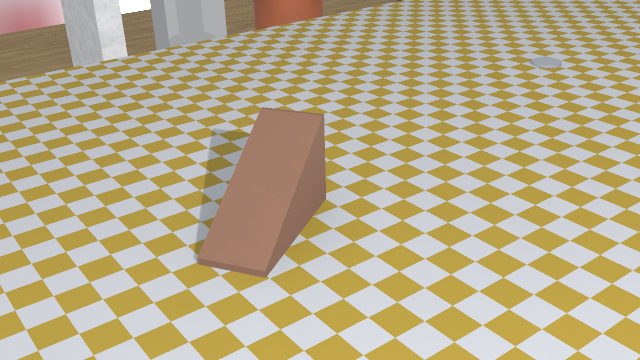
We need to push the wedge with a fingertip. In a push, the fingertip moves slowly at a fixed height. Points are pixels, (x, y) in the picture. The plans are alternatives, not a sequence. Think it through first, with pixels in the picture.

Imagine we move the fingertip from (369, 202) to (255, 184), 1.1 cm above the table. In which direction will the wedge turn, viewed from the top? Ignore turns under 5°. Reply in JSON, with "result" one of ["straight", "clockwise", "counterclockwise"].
Center of mass: (274, 189)
Looking along the push, its line passes 0.7 cm right of the center of mass.
Pushing on the right turns it counterclockwise.
Answer: {"result": "counterclockwise"}

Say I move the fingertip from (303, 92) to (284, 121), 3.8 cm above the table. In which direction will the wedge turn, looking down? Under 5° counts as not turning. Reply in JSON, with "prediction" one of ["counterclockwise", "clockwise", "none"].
Center of mass: (274, 189)
The line of the push goes through the center of mass.
That leaves almost no lever to turn it.
Answer: {"prediction": "none"}
